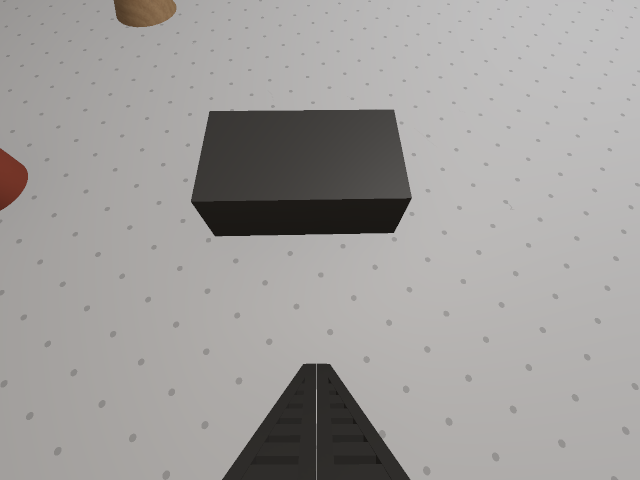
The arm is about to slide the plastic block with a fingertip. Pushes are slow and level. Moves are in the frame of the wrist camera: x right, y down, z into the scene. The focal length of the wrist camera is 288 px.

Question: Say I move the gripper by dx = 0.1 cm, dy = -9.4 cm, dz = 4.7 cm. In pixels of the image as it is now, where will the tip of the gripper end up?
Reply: (320, 149)

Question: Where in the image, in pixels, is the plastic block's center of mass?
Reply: (303, 173)

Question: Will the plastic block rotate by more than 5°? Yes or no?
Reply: Yes
